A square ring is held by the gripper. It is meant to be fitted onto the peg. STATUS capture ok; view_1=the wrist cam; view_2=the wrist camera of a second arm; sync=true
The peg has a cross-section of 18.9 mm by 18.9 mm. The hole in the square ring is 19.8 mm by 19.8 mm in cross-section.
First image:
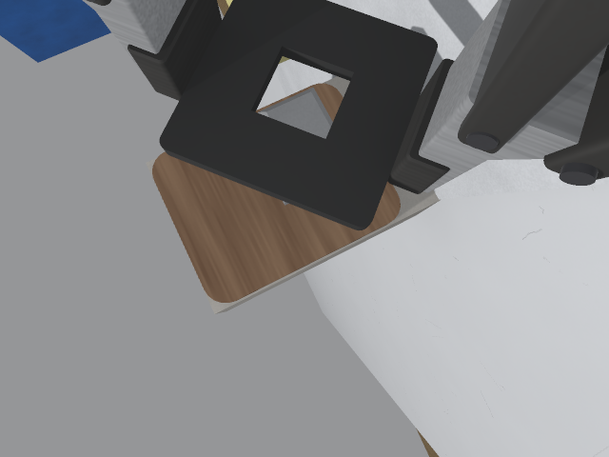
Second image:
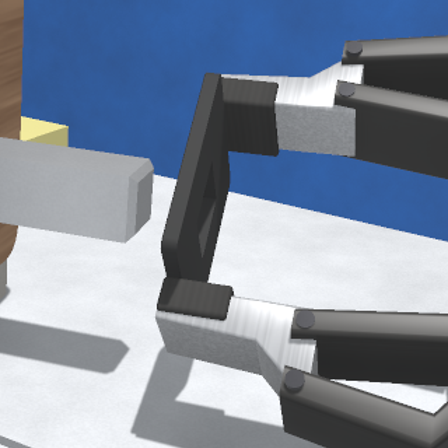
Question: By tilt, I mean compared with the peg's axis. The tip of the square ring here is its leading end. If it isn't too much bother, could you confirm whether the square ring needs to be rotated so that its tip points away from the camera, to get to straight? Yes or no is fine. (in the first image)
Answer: Yes
